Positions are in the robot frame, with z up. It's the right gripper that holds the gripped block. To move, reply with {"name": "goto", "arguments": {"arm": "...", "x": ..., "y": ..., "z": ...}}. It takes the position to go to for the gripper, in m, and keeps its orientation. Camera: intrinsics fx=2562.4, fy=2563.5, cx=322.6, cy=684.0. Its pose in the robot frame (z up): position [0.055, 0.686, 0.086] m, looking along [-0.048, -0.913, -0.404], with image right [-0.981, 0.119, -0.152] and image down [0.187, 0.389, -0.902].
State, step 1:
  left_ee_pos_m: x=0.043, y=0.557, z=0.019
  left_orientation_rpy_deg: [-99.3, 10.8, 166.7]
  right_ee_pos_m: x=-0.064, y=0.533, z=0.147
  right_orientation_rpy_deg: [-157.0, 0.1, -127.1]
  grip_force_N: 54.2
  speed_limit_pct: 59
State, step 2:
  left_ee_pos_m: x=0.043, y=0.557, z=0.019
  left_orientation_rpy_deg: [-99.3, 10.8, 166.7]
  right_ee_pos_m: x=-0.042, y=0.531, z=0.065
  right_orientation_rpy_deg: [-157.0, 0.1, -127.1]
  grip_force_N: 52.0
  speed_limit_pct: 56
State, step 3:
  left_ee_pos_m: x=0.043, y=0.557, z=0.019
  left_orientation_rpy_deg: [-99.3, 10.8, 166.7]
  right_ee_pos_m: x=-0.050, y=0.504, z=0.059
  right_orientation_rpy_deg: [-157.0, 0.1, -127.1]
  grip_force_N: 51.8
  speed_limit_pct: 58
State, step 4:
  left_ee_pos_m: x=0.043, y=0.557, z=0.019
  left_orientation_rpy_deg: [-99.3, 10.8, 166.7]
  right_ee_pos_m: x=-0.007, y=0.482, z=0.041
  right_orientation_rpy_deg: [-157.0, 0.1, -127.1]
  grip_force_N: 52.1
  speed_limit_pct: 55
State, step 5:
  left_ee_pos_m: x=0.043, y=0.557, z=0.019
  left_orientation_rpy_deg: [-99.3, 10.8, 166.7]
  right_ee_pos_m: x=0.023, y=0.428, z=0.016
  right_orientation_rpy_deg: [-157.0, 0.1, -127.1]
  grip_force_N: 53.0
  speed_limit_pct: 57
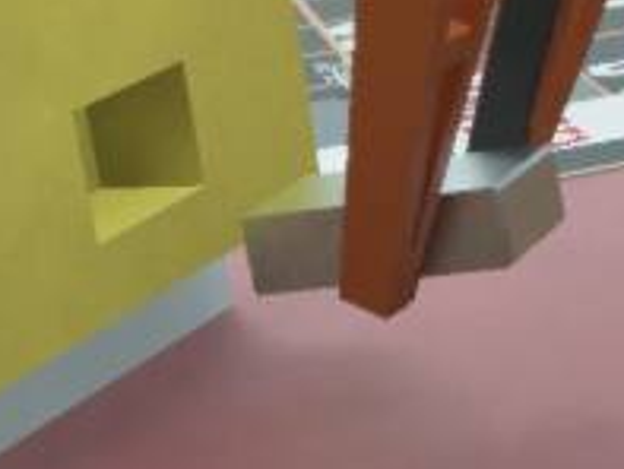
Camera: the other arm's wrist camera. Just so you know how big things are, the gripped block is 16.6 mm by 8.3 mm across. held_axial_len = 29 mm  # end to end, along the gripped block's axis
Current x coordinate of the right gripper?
0.023

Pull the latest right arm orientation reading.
[-157.0, 0.1, -127.1]

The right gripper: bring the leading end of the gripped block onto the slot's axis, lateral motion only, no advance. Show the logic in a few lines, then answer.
Now at x=0.023, y=0.428, z=0.016
Move by x=0.001, y=0.001, z=0.010
x: 0.023 + 0.001 = 0.024
y: 0.428 + 0.001 = 0.429
z: 0.016 + 0.010 = 0.026
Final answer: {"name": "goto", "arguments": {"arm": "right", "x": 0.024, "y": 0.429, "z": 0.026}}

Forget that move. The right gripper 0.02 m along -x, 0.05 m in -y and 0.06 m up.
{"name": "goto", "arguments": {"arm": "right", "x": 0.003, "y": 0.378, "z": 0.076}}
